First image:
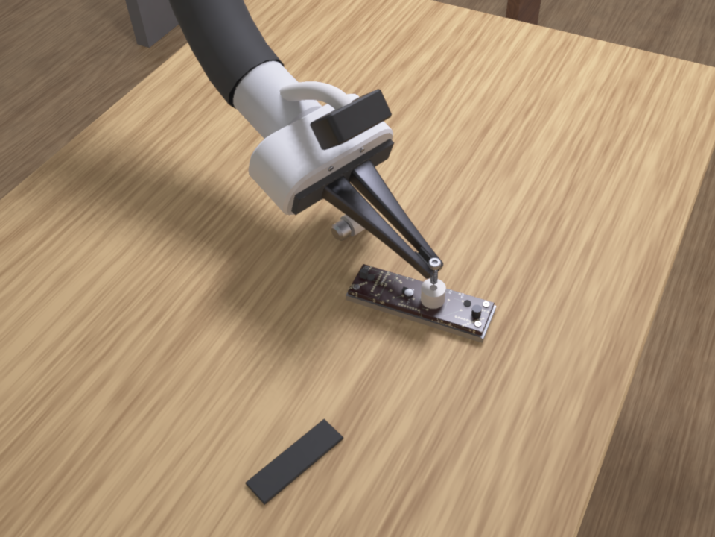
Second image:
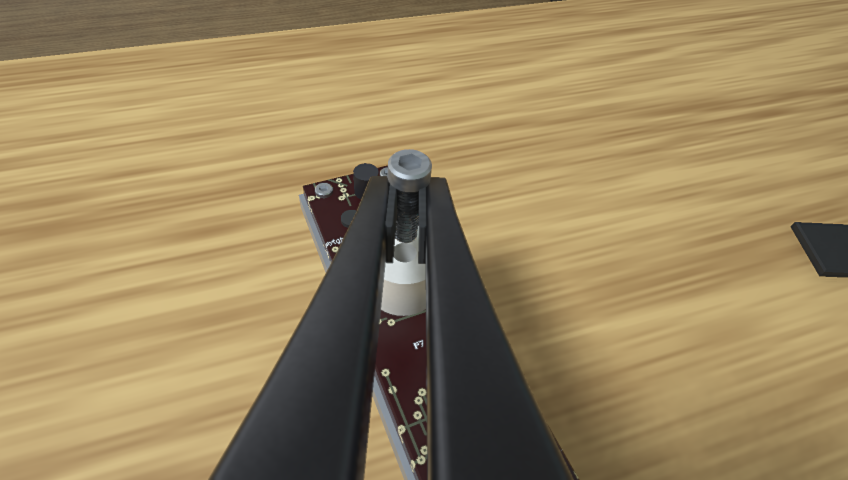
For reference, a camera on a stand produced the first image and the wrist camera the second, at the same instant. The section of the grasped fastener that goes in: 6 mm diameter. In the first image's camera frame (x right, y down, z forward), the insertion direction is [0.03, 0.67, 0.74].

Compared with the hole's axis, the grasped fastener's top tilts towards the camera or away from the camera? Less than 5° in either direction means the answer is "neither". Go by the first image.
neither

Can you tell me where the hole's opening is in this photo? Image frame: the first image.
(433, 287)

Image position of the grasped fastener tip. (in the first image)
(433, 281)

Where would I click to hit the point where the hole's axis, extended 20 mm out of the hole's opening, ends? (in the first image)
(434, 271)

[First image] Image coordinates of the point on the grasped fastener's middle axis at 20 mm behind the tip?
(434, 265)

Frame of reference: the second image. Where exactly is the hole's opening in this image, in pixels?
(404, 252)

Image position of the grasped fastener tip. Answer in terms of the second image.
(405, 234)

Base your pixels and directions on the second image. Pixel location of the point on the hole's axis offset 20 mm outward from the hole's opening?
(407, 197)

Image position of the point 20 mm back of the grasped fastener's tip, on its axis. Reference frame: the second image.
(409, 174)

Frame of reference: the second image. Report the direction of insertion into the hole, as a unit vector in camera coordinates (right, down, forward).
[-0.06, 0.64, 0.77]

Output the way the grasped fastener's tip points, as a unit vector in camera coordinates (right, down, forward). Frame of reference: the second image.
[-0.07, 0.64, 0.77]

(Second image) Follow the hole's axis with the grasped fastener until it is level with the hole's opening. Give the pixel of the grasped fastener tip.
(404, 252)

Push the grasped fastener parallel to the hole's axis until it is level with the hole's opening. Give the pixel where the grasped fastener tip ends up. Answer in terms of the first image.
(433, 287)

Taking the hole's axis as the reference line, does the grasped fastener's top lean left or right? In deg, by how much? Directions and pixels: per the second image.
Right, 1°

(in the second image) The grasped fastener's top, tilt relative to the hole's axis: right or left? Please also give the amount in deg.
Right, 1°
